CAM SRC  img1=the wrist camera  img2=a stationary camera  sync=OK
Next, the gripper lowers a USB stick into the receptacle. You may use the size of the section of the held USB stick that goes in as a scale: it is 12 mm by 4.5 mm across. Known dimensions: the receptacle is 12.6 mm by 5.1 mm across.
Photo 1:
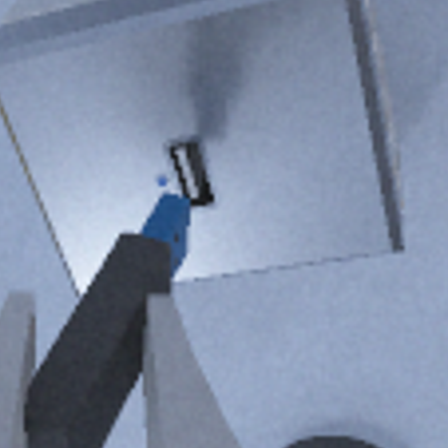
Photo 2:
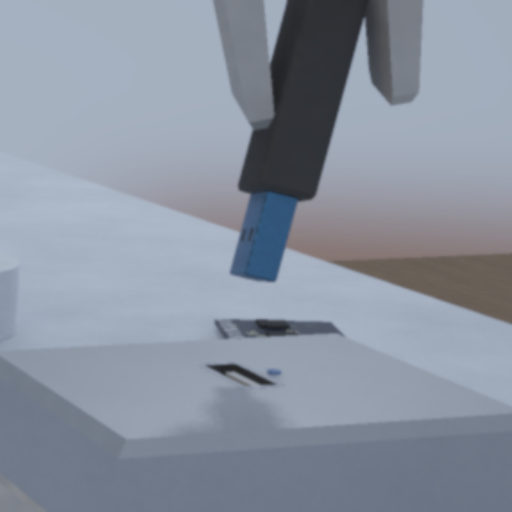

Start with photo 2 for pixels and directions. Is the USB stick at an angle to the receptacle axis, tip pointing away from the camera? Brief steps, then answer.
If it were straight, the USB stick would be seen about 79° from end-on
It's seen about 92° from end-on
Its back end leans 92 - 79 = 13° away from the camera, so its tip points towards the camera
Answer: no

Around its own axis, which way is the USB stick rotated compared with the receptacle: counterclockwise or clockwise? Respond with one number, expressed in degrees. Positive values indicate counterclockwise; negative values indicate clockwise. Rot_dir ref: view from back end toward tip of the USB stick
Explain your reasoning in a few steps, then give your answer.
Across its tip, its midline runs from (236, 274) to (267, 282)
Matched to the receptacle, that would run from (238, 274) to (265, 282)
So it's rolled about 19° clockwise
Answer: -19

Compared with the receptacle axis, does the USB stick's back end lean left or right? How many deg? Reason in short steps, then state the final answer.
Tip at (251, 278)
30 mm back along its center line: (308, 68)
If it were straight, that would be at (269, 61)
The difference has a component of 39.5 px right
At about 7.45 px/mm, that's 39.5 / 7.45 = 5.3 mm
Its back end leans asin(5.3 / 30) = 10° that way, so its tip points left
Answer: right, 10°
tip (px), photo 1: (176, 221)
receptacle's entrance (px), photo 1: (192, 175)
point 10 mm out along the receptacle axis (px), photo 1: (183, 206)
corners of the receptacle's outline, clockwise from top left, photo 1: (167, 145), (196, 140), (215, 203), (187, 208)
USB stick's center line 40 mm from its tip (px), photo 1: (68, 415)
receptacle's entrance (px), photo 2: (240, 375)
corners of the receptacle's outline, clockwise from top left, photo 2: (203, 365), (235, 363), (278, 385), (245, 387)
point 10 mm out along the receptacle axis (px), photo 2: (246, 306)
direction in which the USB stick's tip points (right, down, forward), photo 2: [-0.24, 0.97, 0.10]
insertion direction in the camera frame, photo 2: [-0.02, 0.96, 0.28]
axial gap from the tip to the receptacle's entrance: 13.9 mm
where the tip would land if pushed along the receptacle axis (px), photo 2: (243, 374)
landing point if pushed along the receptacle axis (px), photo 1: (188, 177)

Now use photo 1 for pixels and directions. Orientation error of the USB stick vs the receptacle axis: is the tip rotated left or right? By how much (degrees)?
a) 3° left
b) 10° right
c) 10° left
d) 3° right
b

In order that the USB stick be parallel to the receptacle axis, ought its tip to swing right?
no
